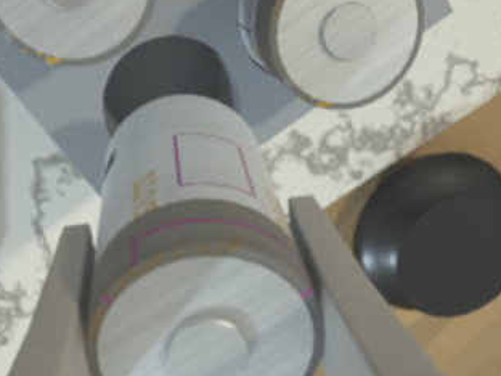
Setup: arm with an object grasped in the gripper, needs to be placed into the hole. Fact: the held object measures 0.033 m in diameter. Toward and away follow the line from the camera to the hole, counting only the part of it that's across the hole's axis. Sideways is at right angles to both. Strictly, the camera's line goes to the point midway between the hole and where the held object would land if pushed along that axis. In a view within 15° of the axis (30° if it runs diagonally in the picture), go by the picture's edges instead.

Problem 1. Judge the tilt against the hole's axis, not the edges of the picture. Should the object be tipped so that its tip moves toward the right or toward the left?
Its tip should move toward the left.

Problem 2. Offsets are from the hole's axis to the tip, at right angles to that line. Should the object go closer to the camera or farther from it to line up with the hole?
Closer

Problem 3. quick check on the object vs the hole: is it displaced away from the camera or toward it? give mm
away from the camera, 5 mm

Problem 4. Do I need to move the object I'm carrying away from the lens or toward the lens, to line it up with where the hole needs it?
I need to move it toward the lens.

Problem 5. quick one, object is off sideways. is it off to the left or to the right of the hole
to the left

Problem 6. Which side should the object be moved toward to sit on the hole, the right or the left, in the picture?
right

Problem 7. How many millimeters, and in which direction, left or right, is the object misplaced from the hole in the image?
3 mm, left

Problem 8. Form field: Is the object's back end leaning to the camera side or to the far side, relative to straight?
The back end leans 3° to the far side.

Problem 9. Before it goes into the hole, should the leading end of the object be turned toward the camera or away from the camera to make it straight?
away
